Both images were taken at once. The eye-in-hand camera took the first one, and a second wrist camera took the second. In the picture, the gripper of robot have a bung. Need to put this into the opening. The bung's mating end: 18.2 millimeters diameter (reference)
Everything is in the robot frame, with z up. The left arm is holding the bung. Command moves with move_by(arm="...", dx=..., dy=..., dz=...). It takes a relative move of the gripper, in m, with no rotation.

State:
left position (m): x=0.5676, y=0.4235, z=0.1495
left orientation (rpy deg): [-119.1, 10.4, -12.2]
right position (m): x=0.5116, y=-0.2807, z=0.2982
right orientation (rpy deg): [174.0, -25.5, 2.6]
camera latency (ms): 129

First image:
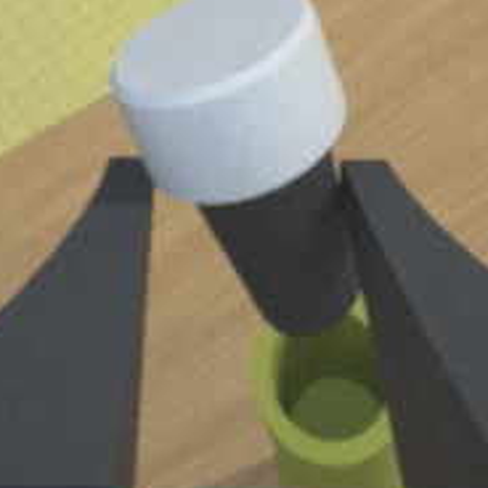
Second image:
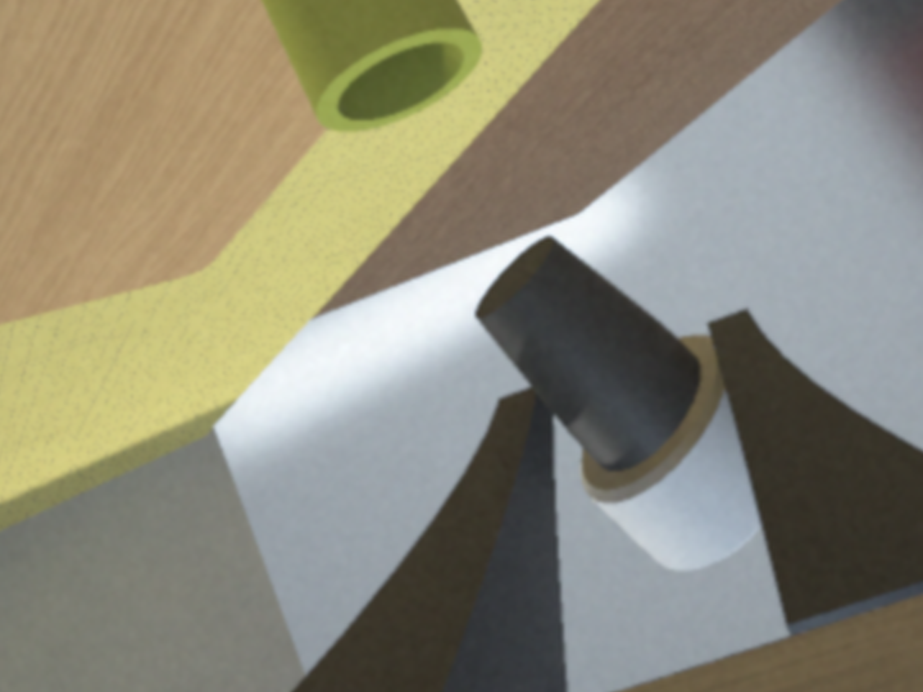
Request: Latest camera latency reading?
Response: 129 ms
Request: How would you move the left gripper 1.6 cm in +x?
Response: move_by(arm="left", dx=0.0160, dy=0.0000, dz=0.0000)
